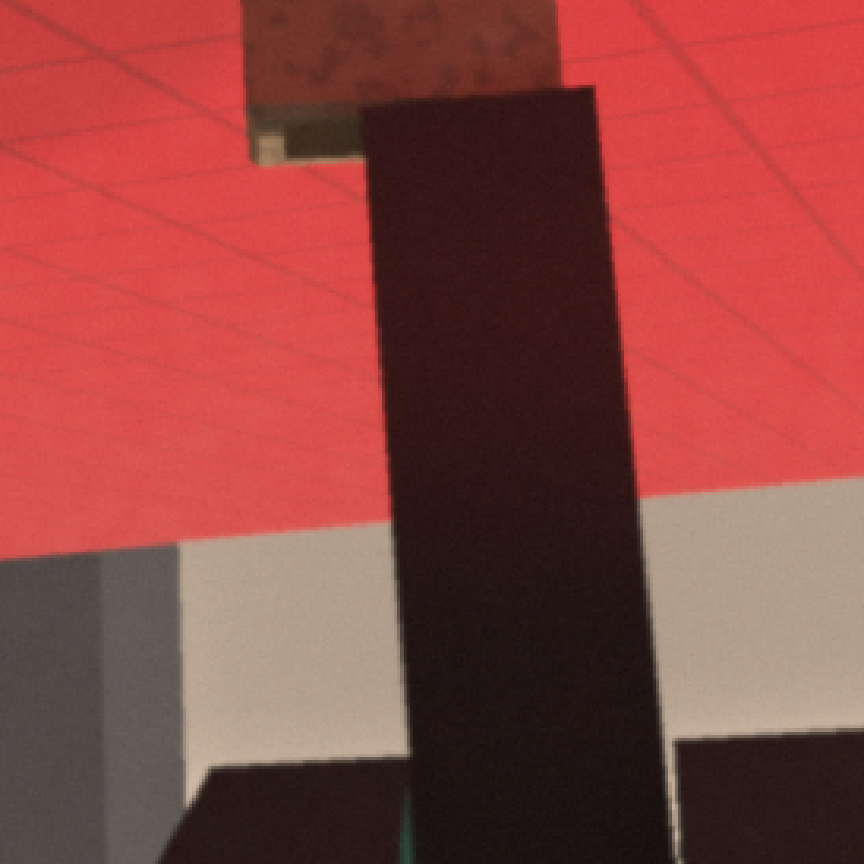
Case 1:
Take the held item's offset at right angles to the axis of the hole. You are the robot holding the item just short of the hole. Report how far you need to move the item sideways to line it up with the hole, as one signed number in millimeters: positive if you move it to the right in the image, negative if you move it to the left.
-3 mm
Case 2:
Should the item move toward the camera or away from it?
away
